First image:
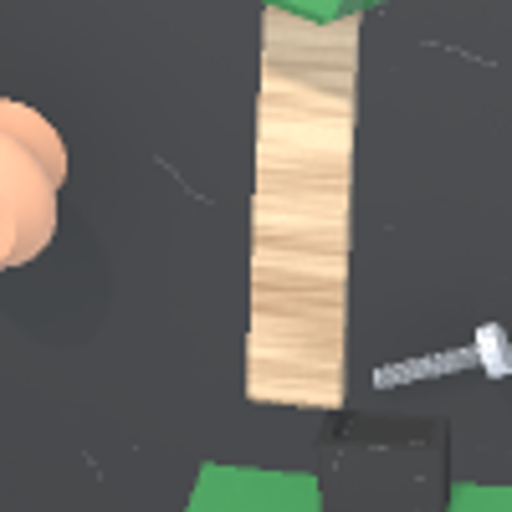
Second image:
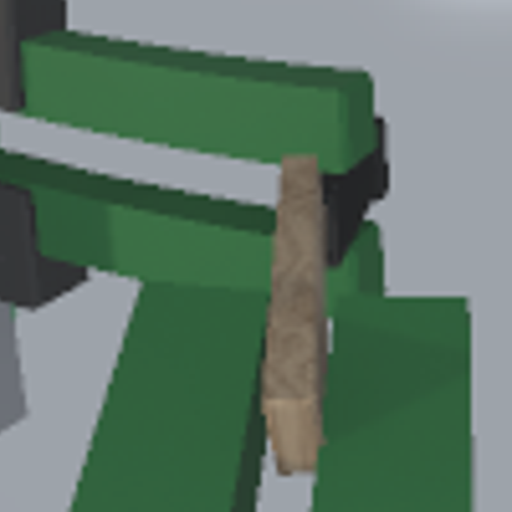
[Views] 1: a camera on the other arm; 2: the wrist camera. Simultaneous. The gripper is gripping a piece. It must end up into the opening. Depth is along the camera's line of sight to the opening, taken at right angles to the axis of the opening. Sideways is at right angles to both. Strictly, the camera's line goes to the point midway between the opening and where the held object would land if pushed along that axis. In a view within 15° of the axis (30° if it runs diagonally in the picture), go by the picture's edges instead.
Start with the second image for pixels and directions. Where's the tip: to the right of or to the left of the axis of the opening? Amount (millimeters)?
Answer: Left, 4 mm
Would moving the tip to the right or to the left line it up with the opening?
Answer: Right
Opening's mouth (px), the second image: [309, 231]
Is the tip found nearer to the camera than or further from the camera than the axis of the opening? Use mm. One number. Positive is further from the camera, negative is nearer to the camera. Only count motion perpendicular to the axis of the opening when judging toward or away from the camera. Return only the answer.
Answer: -8
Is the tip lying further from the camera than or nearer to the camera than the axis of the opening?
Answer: Nearer
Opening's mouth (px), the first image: [383, 430]
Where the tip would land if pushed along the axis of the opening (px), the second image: [307, 177]
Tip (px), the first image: [296, 401]
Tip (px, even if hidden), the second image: [303, 183]
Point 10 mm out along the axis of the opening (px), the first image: [380, 347]
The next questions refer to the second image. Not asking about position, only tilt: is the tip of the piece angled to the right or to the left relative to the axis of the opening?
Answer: Left
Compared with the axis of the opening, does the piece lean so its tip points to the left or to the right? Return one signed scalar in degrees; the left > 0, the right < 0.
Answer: 11
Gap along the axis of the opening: 3 mm
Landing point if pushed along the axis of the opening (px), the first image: [298, 421]
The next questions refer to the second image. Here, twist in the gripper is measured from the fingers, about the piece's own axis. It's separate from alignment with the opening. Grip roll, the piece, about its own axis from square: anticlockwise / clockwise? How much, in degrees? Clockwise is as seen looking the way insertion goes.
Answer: Anticlockwise, 5 degrees
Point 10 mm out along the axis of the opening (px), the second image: [293, 257]
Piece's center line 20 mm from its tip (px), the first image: [302, 220]
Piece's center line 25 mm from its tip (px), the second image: [300, 256]
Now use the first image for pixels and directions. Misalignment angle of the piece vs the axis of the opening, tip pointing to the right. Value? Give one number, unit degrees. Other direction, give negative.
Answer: -4
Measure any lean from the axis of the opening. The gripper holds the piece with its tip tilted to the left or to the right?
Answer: The tip is tilted to the left.
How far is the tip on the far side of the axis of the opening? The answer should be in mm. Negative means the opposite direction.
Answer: 2
